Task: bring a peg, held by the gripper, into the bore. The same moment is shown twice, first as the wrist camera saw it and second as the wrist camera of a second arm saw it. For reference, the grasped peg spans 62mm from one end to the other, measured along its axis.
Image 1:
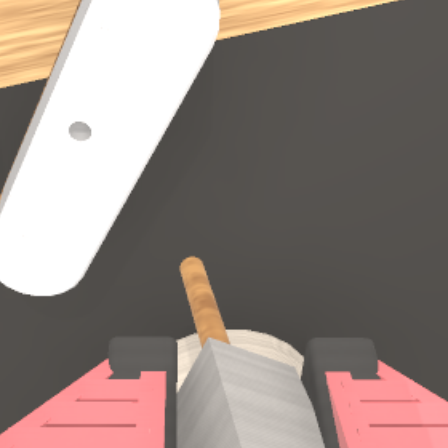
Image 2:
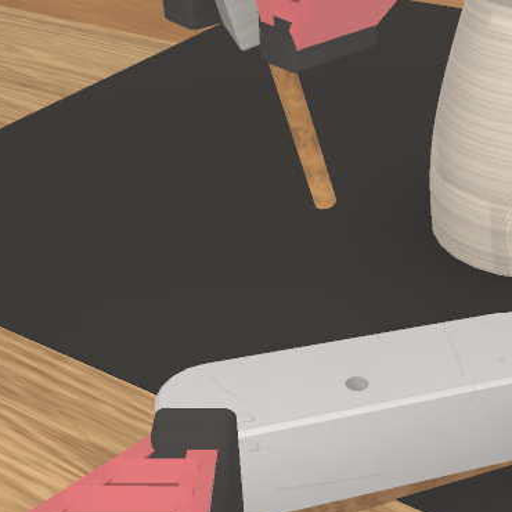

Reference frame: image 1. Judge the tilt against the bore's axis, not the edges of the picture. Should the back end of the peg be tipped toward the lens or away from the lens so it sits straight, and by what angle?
Away from the lens, 17°
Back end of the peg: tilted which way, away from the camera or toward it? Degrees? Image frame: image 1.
Toward the camera, 17°
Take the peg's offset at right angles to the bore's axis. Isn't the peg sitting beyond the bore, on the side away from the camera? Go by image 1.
Yes
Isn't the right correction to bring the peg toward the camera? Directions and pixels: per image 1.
Yes
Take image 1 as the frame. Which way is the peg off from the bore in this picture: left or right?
right
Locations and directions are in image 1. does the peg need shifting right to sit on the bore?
no
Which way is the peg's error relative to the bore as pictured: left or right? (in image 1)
Right
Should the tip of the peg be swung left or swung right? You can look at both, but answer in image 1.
It should be swung right.
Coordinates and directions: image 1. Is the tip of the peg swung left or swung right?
It's swung left.
